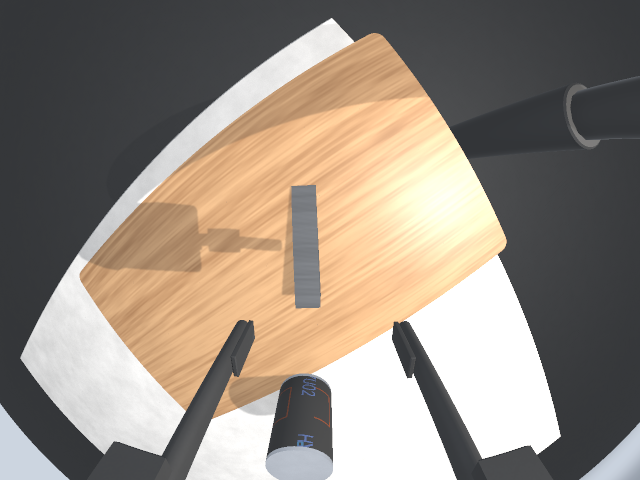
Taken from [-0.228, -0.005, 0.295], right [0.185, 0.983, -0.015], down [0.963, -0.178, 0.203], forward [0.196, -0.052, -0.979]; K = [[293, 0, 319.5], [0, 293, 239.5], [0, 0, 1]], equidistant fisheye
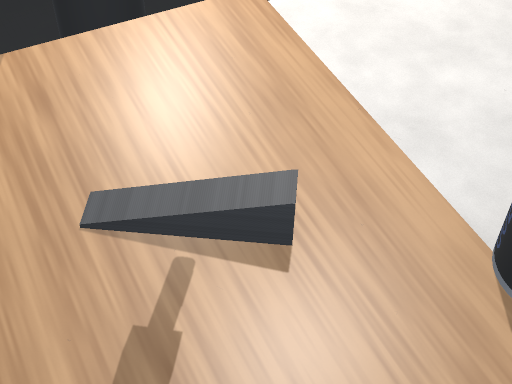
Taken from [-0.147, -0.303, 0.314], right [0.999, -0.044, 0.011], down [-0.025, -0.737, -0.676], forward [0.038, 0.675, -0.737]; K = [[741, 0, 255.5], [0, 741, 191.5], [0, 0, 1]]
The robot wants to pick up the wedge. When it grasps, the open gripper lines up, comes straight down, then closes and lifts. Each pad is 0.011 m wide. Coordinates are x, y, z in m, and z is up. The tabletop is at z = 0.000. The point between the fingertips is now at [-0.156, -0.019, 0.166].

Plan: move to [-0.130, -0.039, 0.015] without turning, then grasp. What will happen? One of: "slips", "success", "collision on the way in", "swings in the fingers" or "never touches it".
success

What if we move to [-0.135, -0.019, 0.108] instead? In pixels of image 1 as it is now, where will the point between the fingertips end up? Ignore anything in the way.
[329, 317]

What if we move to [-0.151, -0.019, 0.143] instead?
[325, 319]
